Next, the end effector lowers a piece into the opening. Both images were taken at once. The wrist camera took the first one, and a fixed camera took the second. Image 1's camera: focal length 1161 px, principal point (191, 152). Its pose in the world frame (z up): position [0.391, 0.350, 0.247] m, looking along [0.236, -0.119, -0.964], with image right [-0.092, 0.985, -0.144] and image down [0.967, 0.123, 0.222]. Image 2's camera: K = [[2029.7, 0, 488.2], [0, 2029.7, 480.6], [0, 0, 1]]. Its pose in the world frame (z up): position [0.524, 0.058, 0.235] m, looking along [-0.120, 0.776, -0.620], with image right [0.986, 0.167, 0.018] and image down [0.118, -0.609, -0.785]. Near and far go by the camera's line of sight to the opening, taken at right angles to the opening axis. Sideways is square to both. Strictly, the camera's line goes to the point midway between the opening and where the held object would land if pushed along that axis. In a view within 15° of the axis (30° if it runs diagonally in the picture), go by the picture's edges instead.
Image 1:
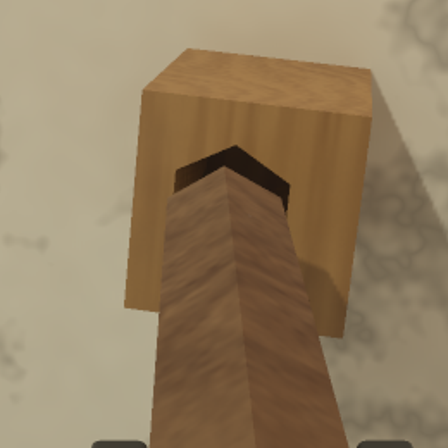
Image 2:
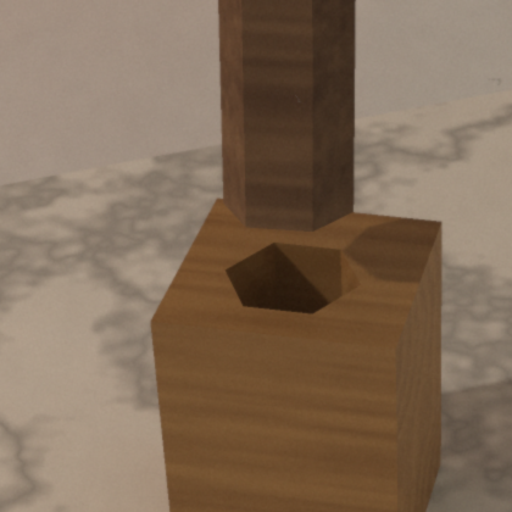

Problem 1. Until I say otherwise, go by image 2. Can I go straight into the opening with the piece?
No. Swing the piece's tail end 2° left and 8° towards the camera, pivoting on its tip. Twist it 5° clockwise, as seen from its tail end. Move the piece 0.6 mm towards the camera. Then guide it straight in.
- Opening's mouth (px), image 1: (229, 209)
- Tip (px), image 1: (223, 229)
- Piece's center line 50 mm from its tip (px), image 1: (235, 353)
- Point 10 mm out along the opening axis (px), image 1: (222, 225)
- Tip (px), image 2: (288, 207)
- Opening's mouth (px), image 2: (292, 277)
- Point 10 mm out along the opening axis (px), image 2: (290, 225)
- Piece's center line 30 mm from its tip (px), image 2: (286, 26)
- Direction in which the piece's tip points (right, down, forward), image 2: [-0.04, 0.86, 0.50]
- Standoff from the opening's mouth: 13.0 mm
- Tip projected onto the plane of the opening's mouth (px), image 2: (291, 275)
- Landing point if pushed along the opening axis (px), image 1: (232, 207)
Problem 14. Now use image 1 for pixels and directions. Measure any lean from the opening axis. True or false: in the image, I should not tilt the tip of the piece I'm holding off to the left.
True
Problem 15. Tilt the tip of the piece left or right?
Right
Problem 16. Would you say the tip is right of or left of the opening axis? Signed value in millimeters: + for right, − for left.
0.4
